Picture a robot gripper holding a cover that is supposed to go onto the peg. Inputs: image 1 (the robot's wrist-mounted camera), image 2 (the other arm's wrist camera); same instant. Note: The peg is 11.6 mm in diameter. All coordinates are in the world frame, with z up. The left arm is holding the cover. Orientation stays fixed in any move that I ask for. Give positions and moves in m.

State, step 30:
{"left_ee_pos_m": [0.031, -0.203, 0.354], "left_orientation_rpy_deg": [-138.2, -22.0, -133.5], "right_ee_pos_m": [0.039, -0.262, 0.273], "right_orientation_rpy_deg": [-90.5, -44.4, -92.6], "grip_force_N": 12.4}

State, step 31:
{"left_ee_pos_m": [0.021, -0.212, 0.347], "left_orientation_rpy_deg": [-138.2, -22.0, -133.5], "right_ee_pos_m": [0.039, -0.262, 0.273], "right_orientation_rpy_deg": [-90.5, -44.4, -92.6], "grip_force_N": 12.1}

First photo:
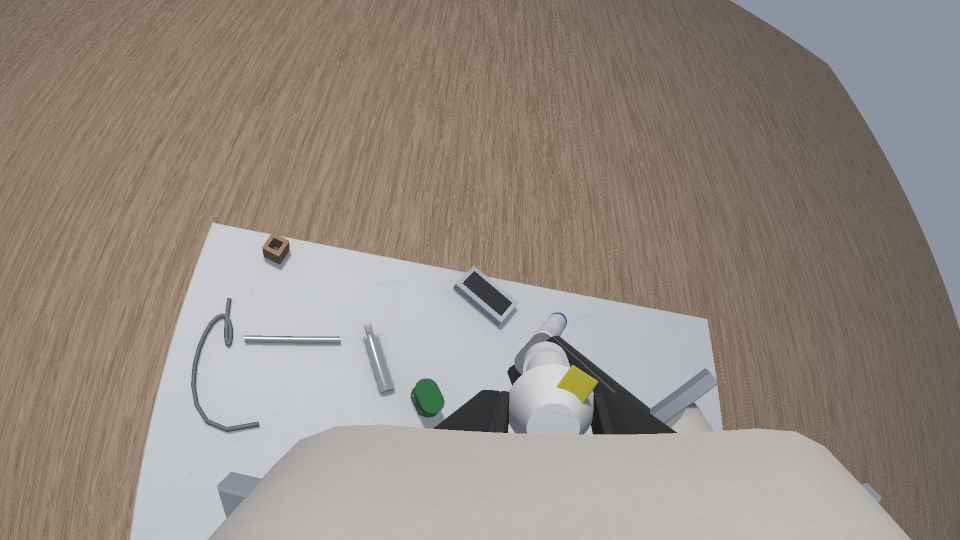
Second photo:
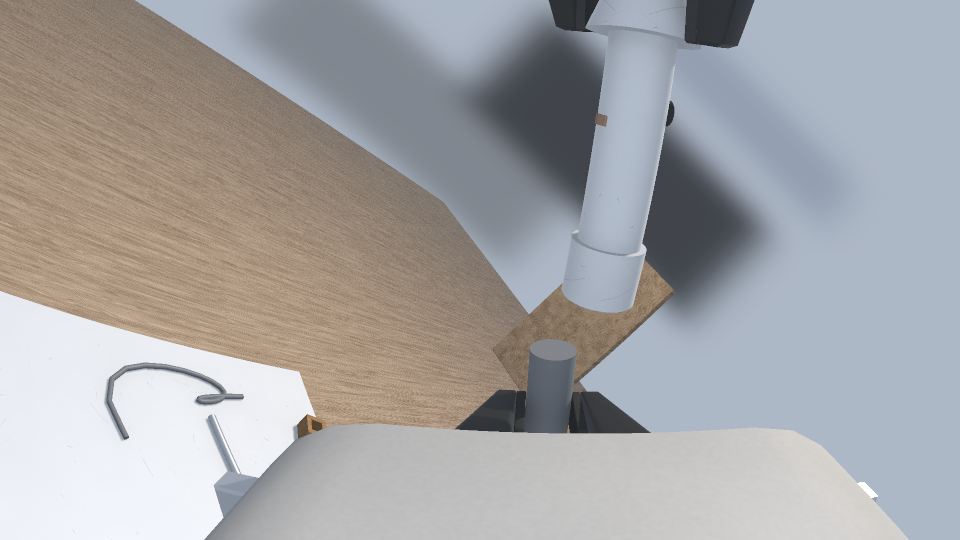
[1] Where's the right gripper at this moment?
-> [0.039, -0.262, 0.273]

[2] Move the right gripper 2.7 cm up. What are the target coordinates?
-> [0.039, -0.262, 0.300]
